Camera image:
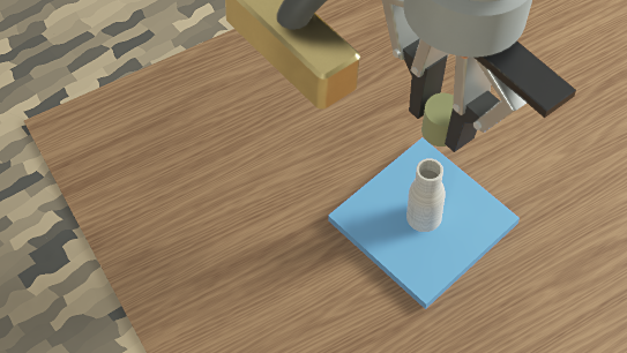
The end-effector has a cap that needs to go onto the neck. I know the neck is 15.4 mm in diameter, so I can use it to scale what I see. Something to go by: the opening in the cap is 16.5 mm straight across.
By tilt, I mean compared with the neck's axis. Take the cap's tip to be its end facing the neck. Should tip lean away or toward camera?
toward
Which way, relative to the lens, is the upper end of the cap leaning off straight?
Toward the lens
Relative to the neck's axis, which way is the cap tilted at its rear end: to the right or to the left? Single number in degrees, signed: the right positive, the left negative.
+2
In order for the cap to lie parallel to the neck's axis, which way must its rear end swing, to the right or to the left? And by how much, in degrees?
Left, 2 degrees
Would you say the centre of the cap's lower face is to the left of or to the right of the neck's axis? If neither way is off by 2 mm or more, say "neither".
Right
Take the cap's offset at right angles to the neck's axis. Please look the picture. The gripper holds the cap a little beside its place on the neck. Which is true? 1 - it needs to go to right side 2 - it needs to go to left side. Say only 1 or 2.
2
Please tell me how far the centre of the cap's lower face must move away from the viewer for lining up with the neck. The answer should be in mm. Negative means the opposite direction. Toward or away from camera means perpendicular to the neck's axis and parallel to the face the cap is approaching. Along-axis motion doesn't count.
-9.9
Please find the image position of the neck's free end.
(429, 169)
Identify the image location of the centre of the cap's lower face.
(439, 130)
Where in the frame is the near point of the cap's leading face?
(437, 146)
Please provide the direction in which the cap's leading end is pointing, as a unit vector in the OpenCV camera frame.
[-0.06, 0.47, 0.88]
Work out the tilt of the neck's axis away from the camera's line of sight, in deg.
33 degrees
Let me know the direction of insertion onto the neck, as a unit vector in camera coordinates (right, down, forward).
[-0.03, 0.56, 0.83]
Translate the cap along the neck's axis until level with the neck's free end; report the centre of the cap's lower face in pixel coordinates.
(436, 155)
